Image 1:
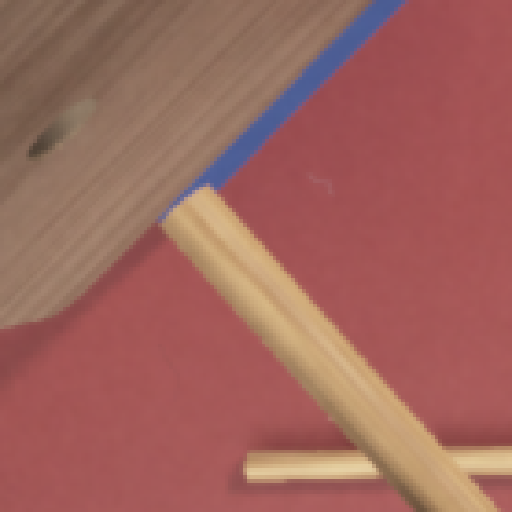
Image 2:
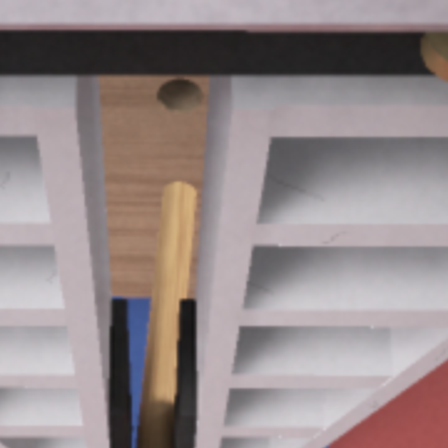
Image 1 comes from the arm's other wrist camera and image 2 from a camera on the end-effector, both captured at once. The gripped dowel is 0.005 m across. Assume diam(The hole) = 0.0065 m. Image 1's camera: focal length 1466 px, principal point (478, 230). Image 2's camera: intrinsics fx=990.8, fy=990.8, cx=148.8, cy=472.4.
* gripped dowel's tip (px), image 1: (185, 206)
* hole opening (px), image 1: (62, 129)
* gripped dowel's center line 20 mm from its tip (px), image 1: (353, 395)
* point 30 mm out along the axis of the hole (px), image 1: (358, 426)
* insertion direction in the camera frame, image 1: [-0.71, -0.71, 0.02]
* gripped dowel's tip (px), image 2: (179, 193)
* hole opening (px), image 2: (179, 96)
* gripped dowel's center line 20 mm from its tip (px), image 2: (168, 306)
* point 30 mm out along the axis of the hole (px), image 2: (174, 271)
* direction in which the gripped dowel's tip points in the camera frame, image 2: [0.09, -0.91, 0.40]
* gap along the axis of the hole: 8.2 mm
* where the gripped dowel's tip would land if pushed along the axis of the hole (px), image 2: (180, 150)
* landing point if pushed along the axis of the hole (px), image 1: (112, 133)
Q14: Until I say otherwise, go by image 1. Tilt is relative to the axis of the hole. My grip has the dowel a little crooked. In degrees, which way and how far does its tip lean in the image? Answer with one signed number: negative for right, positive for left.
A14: -3°
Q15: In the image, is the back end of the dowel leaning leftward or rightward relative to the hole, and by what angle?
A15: Leftward, 3°
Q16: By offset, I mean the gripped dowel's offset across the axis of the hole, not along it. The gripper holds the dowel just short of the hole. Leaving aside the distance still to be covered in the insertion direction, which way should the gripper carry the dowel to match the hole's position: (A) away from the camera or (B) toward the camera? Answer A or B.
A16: B
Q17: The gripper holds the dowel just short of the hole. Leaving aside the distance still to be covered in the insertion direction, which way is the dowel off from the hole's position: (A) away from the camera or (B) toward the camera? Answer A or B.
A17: A
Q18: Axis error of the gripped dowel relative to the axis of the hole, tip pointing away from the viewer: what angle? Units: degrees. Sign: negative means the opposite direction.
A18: -1
